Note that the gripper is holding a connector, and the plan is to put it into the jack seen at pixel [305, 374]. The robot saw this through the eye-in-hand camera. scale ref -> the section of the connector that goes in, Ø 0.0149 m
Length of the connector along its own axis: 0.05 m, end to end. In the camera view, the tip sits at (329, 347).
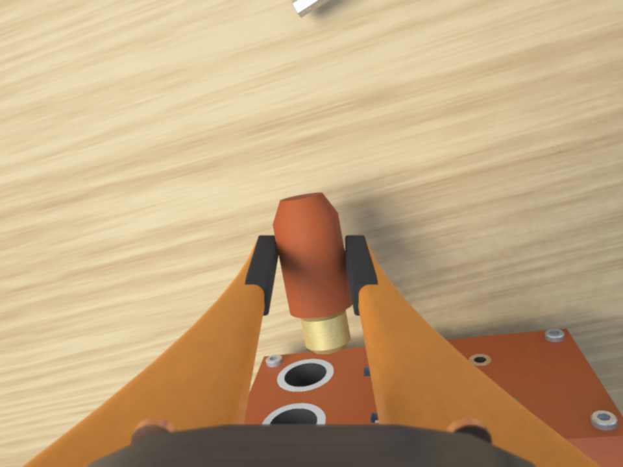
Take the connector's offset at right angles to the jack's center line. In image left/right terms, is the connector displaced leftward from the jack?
No
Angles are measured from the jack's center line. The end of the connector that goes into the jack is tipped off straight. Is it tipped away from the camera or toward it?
toward
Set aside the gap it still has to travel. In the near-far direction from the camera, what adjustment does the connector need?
Move it farther from the camera.
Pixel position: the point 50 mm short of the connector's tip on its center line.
(301, 196)
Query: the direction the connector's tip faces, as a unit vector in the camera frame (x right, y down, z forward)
[0.18, 0.97, 0.16]
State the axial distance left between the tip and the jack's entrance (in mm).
16.9 mm
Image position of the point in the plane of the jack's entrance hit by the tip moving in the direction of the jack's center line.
(337, 392)
